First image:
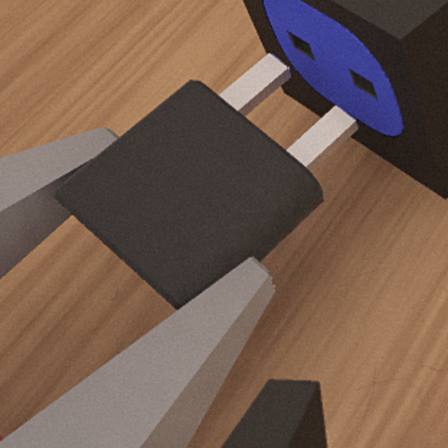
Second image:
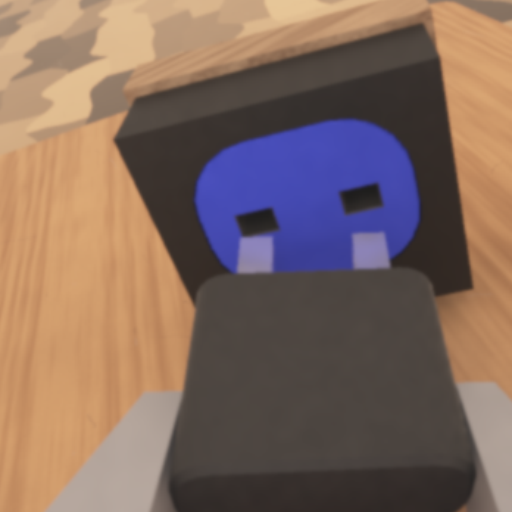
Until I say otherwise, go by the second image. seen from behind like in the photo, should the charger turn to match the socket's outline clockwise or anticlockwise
anticlockwise
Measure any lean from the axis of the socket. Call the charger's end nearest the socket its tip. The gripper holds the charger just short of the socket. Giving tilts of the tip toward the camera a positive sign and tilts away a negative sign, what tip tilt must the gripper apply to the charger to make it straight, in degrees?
-5°
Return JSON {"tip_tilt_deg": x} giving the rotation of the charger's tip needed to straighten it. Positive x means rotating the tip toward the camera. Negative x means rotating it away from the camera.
{"tip_tilt_deg": -5}
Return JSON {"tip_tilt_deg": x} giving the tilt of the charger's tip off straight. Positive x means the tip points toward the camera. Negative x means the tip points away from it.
{"tip_tilt_deg": 5}
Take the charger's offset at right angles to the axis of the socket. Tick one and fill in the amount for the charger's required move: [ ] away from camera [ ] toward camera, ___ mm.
Toward camera, 3.1 mm
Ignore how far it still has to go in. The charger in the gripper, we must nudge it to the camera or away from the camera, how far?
To the camera, 3.1 mm.
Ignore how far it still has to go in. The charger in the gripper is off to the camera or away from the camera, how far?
Away from the camera, 3.1 mm.
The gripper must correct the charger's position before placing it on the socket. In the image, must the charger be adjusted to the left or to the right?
To the left
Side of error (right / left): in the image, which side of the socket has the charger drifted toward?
Right
